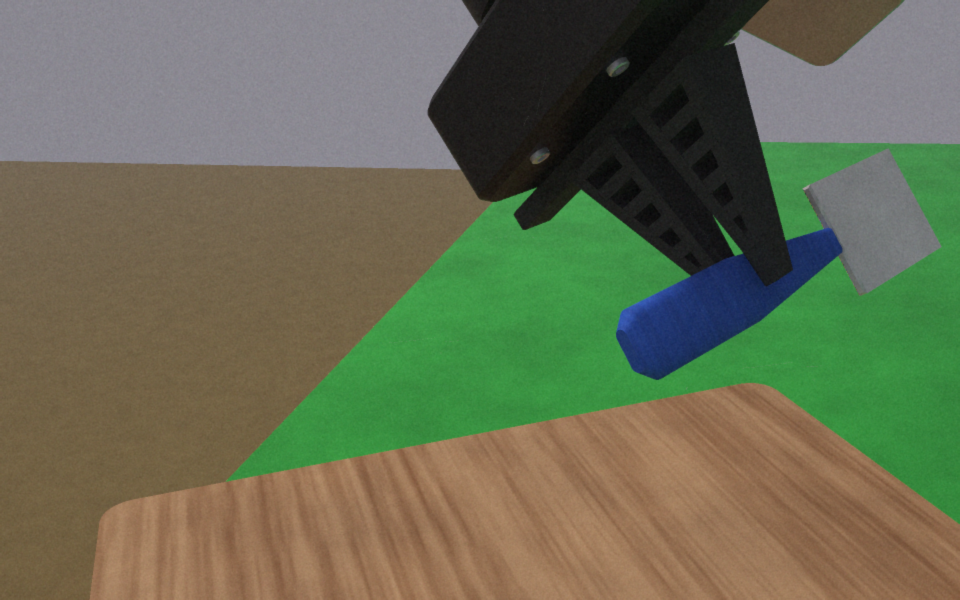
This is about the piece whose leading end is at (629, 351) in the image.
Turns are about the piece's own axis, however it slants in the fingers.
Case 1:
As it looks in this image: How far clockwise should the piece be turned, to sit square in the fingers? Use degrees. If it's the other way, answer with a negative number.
-8
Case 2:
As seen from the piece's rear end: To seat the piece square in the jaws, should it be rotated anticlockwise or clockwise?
Clockwise
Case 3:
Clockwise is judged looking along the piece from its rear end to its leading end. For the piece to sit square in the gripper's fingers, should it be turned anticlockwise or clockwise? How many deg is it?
8 deg clockwise
